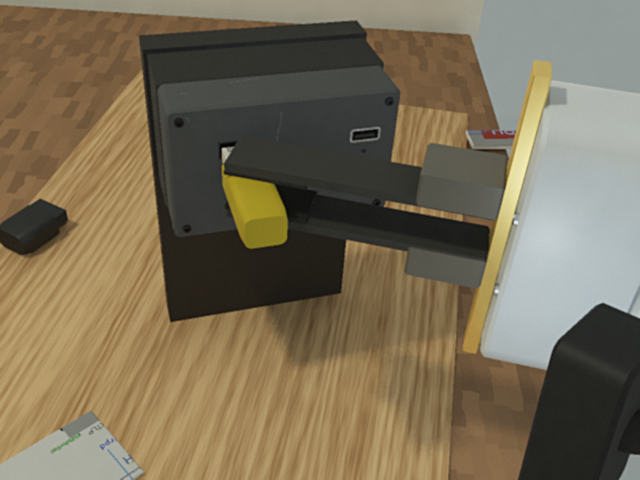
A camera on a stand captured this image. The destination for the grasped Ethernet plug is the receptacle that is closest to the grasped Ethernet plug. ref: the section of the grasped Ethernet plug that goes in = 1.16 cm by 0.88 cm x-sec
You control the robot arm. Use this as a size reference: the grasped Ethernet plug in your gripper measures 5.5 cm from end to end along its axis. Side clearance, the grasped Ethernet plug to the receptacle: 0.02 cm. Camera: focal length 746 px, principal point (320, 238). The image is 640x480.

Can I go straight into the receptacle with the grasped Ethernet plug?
Yes. It's lined up and straight, so slide it straight in.
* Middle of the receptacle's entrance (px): (233, 149)
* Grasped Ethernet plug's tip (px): (235, 153)
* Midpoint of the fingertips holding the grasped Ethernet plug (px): (232, 175)
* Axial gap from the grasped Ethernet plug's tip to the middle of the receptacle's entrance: 2.7 mm
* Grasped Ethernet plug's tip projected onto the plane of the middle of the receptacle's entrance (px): (234, 149)
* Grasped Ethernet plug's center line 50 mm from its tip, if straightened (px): (262, 223)
